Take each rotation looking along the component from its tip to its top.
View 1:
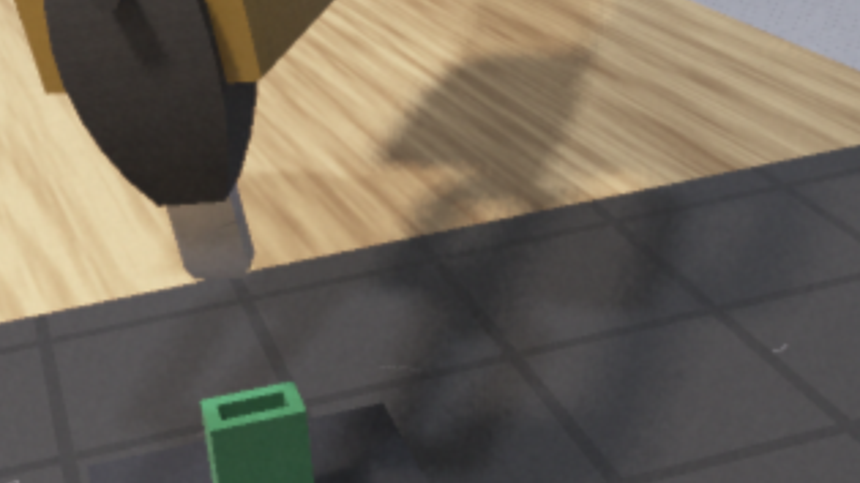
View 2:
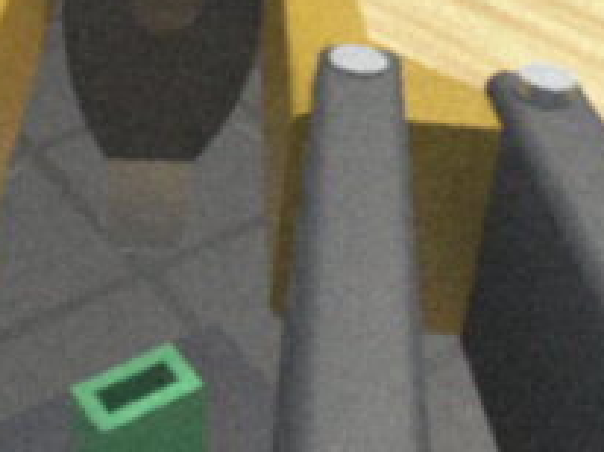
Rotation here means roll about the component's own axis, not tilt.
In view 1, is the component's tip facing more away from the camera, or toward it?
away
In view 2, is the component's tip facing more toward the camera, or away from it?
away
